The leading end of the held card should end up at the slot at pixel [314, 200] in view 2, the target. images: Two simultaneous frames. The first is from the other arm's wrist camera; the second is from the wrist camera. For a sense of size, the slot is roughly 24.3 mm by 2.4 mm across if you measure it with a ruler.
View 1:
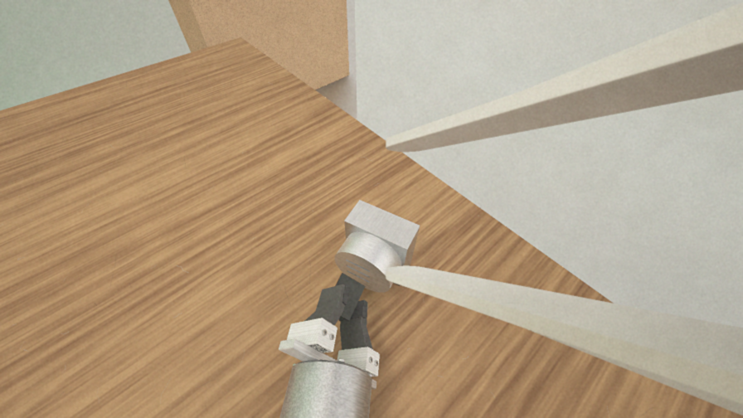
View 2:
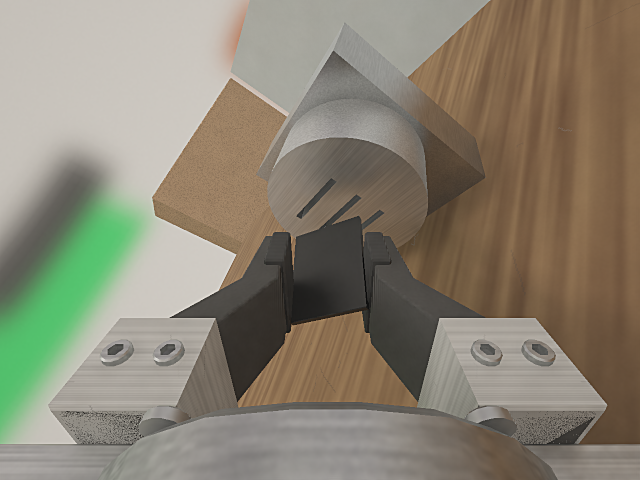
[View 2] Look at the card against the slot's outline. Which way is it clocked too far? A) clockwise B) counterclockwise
A
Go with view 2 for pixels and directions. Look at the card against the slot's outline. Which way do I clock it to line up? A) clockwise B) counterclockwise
B
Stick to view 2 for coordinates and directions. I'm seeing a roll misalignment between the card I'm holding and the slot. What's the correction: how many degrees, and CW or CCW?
29° CCW
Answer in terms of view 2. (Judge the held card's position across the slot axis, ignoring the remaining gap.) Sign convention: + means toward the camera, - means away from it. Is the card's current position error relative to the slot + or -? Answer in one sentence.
The error is -.
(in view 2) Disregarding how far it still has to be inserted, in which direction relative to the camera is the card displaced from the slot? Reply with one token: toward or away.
away
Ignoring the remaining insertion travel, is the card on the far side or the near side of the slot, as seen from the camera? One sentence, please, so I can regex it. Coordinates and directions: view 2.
It is on the far side.
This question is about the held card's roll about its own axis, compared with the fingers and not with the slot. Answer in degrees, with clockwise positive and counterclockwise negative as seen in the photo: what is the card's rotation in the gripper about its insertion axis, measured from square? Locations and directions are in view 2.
-28°
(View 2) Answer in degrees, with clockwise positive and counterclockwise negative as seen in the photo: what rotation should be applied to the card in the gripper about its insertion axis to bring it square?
+28°
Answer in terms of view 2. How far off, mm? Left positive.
-6.6 mm
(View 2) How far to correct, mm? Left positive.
6.6 mm
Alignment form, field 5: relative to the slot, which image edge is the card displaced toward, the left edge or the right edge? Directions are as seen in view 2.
Right edge
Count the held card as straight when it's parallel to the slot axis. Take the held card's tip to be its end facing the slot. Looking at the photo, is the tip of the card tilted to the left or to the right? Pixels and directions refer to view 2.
To the left.
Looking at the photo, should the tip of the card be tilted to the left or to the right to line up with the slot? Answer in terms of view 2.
To the right.
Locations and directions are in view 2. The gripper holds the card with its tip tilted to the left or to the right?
The tip is tilted to the left.
